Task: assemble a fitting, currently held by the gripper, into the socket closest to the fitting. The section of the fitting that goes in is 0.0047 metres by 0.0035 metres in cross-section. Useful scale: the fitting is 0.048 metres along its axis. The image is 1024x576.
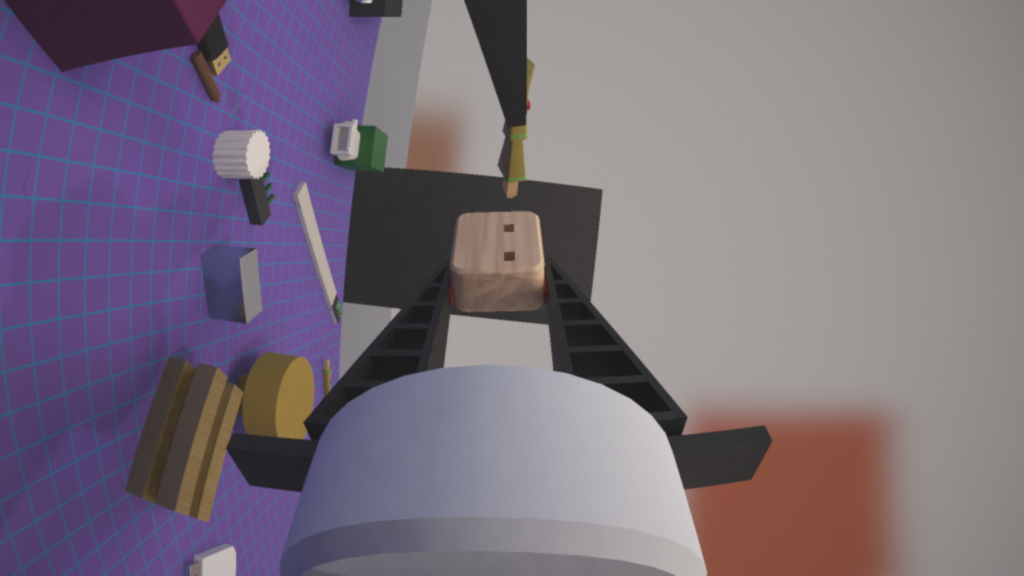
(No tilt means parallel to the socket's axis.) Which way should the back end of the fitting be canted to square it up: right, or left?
It should be canted left.
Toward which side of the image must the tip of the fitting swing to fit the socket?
Right
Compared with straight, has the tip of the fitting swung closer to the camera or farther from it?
farther
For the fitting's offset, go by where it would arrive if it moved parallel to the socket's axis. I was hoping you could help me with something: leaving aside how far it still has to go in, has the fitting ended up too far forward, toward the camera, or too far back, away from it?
forward
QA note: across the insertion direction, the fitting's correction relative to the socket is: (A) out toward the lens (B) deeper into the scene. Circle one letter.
B
